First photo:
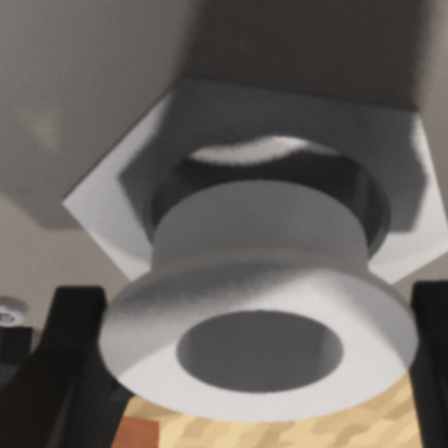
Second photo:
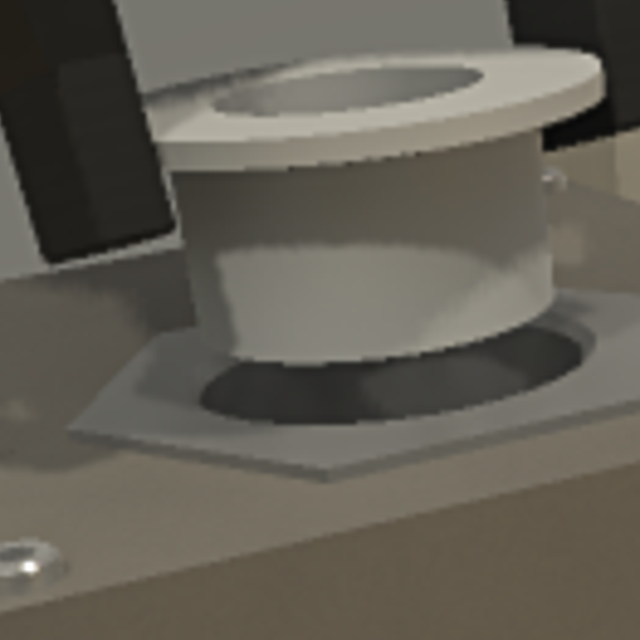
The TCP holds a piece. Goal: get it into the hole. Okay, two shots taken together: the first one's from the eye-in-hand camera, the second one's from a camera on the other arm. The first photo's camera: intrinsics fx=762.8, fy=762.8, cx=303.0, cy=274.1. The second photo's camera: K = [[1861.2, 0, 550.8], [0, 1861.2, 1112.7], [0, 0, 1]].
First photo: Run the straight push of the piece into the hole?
Yes. It's lined up and straight, so slide it straight in.
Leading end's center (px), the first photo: (260, 252)
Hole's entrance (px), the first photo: (267, 226)
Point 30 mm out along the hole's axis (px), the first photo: (268, 403)
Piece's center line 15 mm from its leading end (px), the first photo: (260, 337)
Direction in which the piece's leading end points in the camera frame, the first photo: [-0.03, -0.81, 0.58]
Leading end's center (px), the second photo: (377, 311)
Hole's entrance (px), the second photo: (391, 360)
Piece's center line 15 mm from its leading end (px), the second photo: (352, 126)
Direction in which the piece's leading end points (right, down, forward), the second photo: [0.09, 0.80, 0.60]
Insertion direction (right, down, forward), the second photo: [0.09, 0.80, 0.60]
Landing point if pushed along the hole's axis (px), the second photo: (384, 364)
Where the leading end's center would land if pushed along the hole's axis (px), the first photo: (260, 229)
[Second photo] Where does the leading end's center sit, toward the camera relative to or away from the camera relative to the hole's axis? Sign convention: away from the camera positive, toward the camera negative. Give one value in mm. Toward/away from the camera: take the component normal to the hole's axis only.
-1.1
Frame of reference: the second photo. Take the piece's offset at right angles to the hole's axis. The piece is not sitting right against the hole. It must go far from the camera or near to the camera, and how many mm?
Far from the camera, by 1.1 mm.
